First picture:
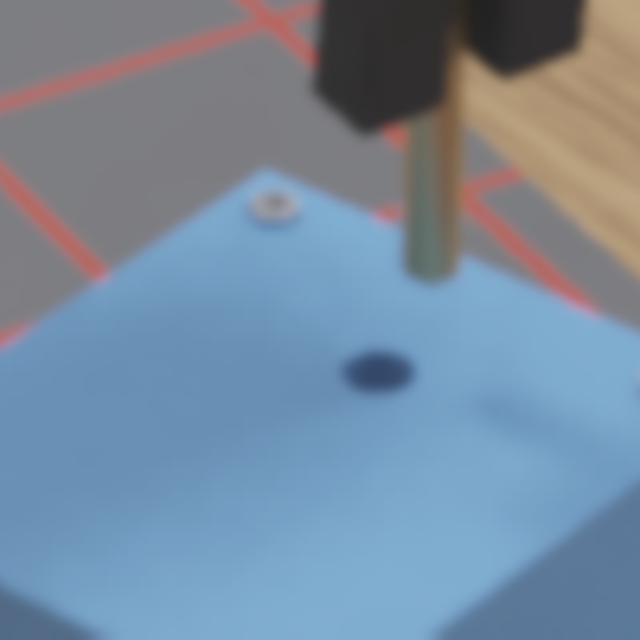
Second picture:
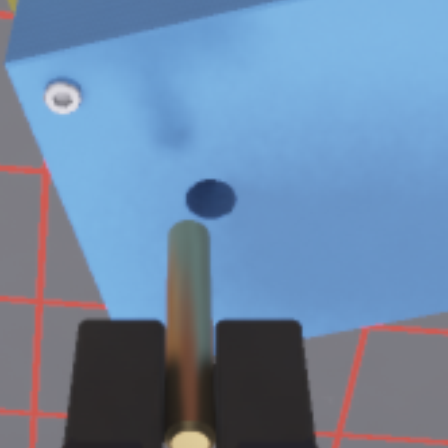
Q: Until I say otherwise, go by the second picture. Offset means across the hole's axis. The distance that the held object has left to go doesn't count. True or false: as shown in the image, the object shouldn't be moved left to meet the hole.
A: True
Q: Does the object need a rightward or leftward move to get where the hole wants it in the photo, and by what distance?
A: Rightward, 2.7 mm
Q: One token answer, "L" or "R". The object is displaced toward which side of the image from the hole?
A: L
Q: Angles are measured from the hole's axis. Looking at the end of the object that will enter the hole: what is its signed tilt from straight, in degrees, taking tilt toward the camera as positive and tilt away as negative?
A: -3°
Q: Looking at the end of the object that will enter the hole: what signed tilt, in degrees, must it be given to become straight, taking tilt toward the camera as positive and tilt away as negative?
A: 3°
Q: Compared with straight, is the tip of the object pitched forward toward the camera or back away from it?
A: The tip is pitched back away from the camera.
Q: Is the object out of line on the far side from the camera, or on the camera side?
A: On the camera side, 3.8 mm.
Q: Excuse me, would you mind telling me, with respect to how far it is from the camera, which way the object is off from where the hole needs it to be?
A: Too near the camera
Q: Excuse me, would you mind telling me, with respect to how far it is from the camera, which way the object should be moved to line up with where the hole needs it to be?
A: Farther from the camera
